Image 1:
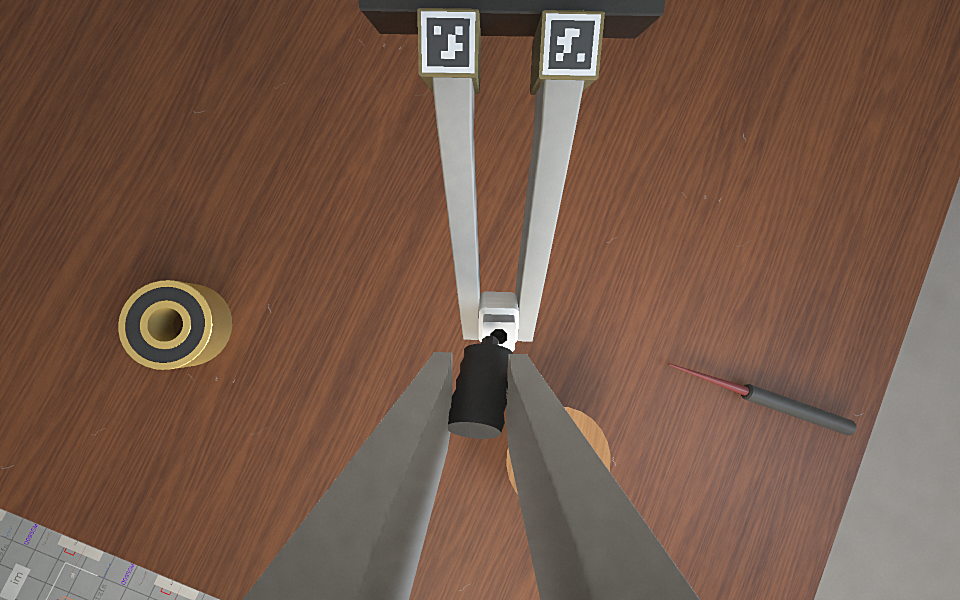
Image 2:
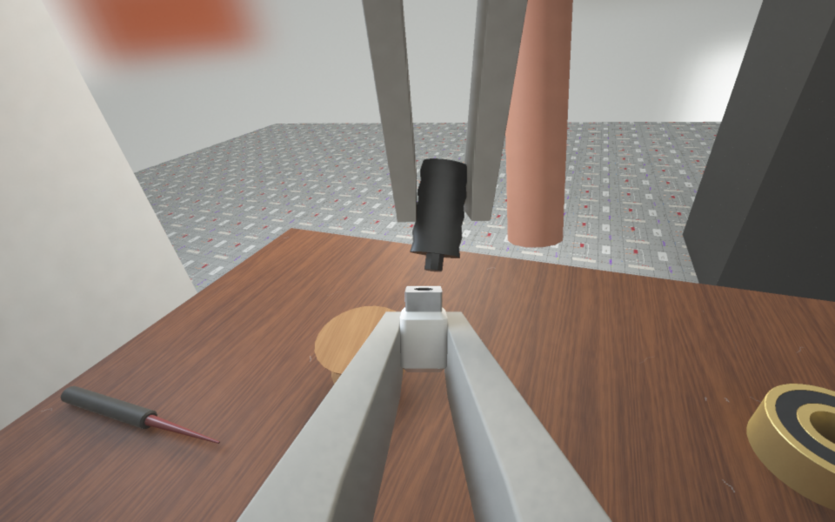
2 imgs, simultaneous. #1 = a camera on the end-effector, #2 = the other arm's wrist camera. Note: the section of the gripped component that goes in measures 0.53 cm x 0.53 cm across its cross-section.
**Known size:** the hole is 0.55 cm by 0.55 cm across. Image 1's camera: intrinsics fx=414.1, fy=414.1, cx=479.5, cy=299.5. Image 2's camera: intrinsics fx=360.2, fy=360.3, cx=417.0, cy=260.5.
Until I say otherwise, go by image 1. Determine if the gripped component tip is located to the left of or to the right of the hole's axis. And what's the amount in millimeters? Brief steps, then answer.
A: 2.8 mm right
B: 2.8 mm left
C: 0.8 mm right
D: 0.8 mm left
Leading end at (490, 341), hole at (498, 336)
Gap along the axis ≈ 5.8 mm
Pushed straight in, it lands at (490, 332)
Its miss has a component of 8.4 px to the left
Scale that way ≈ 3.03 px/mm
Offset = 8.4 / 3.03 = 2.8 mm
Answer: B
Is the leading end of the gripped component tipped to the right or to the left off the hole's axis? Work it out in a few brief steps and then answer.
Leading end at (490, 341)
30 mm back along its center line: (475, 418)
If it were straight, that would be at (490, 400)
The difference has a component of 15.3 px to the left
At about 3.92 px/mm, that's 15.3 / 3.92 = 3.9 mm
Its tail end leans asin(3.9 / 30) = 7° that way, so its leading end points to the right
Answer: right
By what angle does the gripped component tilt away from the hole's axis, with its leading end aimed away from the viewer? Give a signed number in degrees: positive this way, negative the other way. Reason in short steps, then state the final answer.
Leading end at (490, 341)
30 mm back along its center line: (475, 418)
If it were straight, that would be at (490, 400)
The difference has a component of 20.4 px away from the viewer
At about 3.17 px/mm, that's 20.4 / 3.17 = 6.4 mm
Its tail end leans asin(6.4 / 30) = 12° that way, so its leading end points toward the viewer
Answer: -12
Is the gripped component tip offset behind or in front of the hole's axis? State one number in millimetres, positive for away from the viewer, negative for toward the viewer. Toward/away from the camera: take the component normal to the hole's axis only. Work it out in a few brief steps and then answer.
Image 1: leading end at (490, 341), hole at (498, 336)
Image 2: leading end at (433, 270), hole at (423, 289)
Let g be the gap along the axis, d the offset away from image 1's camera, and s the offset to the right in image 1
s ≈ -2.8 mm
In image 1 it looks 1.4 mm out along the axis: 0.48 g + 0.88 d + 0.02 s = 1.4
In image 2 it looks 5.5 mm out along the axis: 0.99 g + 0.16 d - 0.01 s = 5.5
Solving: g = 5.8 mm, d = -1.5 mm
Answer: -1.5
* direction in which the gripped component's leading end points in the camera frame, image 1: [0.15, -0.59, 0.80]
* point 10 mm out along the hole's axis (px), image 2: (423, 256)
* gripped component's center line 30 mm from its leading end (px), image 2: (444, 174)
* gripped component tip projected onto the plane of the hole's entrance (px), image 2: (433, 289)
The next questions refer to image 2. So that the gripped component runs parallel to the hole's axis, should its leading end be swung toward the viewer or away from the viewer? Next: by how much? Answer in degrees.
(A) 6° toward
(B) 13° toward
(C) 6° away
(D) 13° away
D
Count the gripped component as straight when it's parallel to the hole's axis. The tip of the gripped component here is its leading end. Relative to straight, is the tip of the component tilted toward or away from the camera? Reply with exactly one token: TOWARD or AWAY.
TOWARD
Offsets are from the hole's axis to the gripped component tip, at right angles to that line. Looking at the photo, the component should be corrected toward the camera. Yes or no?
No
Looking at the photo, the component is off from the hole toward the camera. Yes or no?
Yes
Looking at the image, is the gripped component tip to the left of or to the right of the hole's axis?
right
